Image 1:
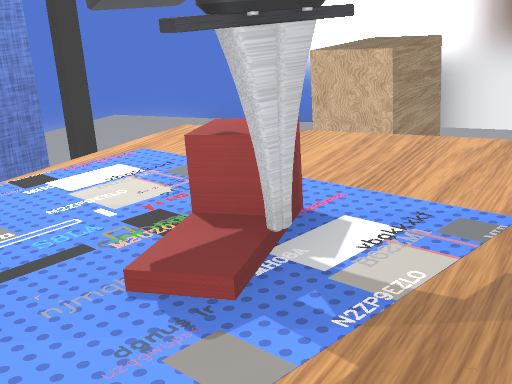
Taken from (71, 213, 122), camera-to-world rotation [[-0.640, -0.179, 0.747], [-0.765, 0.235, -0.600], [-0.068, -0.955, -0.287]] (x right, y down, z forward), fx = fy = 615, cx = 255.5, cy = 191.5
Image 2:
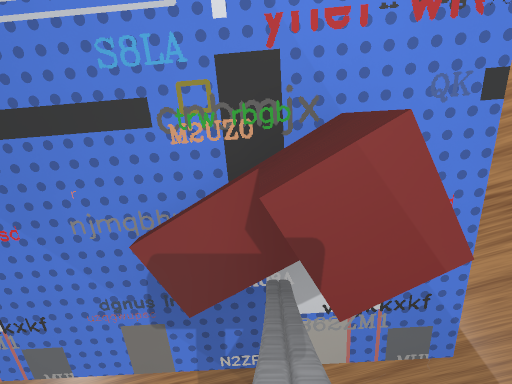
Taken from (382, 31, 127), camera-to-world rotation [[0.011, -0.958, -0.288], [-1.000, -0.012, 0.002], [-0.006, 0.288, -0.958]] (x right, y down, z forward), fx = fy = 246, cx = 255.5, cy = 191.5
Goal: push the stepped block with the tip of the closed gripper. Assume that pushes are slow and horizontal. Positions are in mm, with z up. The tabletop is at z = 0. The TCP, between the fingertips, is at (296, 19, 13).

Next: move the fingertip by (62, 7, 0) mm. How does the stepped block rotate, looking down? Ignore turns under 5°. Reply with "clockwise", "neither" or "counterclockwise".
clockwise

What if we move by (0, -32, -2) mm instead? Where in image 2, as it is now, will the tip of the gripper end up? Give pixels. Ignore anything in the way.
(335, 282)

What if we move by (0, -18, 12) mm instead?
(315, 301)
